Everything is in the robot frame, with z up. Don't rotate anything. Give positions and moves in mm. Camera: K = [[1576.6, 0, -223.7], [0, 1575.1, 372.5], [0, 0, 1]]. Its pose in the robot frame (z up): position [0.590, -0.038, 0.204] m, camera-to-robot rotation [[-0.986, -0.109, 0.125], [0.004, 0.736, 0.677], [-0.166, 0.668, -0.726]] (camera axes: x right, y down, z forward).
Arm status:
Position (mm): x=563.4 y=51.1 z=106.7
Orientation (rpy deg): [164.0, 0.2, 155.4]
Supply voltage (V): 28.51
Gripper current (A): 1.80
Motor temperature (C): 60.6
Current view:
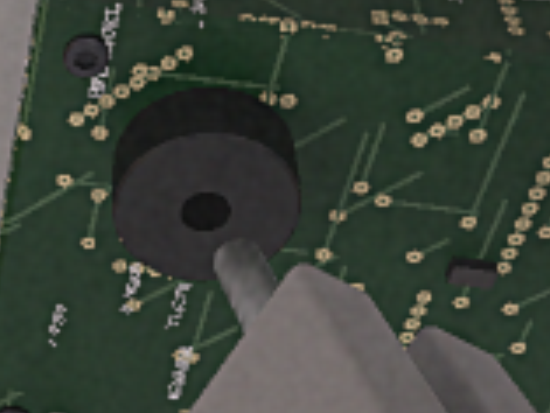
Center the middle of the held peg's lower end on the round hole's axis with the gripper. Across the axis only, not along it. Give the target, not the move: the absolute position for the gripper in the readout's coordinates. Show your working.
Now at x=563.4 y=51.1 z=106.7
Move by x=2.3 y=2.7 z=0.0
x: 563.4 + 2.3 = 565.7
y: 51.1 + 2.7 = 53.8
z: 106.7 + 0.0 = 106.7
Answer: x=565.7 y=53.8 z=106.7
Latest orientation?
[164.0, 0.2, 155.4]
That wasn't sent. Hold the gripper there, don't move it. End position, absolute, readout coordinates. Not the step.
x=563.4 y=51.1 z=106.7
